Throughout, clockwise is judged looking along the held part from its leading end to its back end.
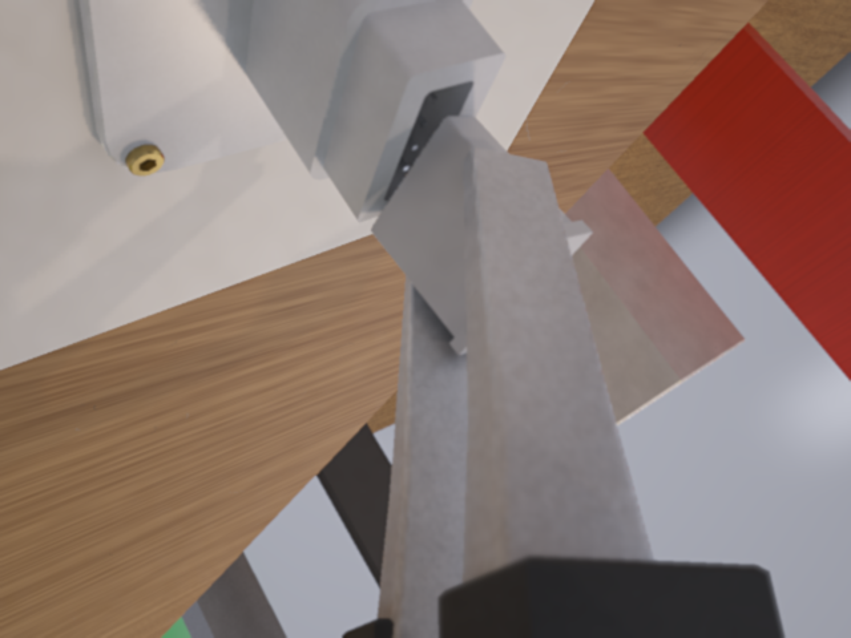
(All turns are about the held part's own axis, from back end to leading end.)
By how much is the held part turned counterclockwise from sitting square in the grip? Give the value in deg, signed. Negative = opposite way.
21

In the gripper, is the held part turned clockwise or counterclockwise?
Counterclockwise
